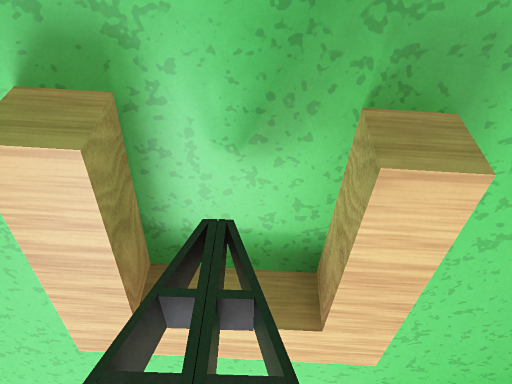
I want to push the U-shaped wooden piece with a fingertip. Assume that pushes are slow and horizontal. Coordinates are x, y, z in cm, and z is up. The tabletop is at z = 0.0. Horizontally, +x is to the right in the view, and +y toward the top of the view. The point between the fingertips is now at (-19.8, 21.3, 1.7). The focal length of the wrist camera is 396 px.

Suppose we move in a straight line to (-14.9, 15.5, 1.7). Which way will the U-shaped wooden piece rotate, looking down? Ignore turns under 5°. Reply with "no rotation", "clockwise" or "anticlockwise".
clockwise
